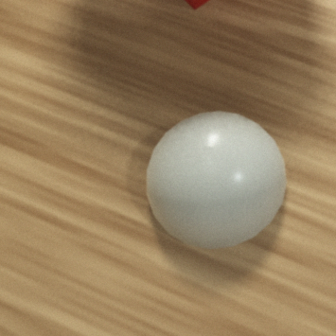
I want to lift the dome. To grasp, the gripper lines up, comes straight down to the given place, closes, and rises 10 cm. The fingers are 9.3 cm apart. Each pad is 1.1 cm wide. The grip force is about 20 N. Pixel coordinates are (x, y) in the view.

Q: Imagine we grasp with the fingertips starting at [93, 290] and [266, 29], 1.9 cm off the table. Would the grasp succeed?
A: No.
